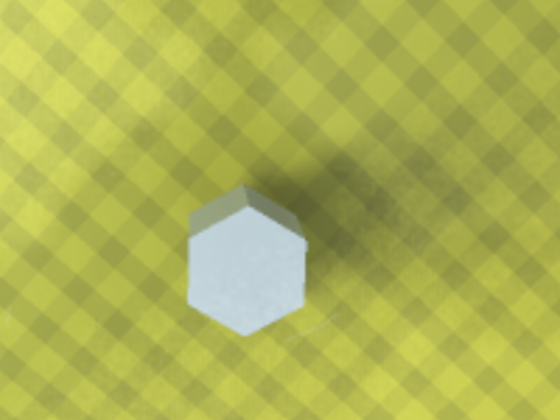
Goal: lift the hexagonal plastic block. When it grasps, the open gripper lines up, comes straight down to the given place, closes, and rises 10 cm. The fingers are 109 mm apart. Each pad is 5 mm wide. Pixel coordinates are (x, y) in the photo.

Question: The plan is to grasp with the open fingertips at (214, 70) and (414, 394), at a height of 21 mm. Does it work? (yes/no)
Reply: no
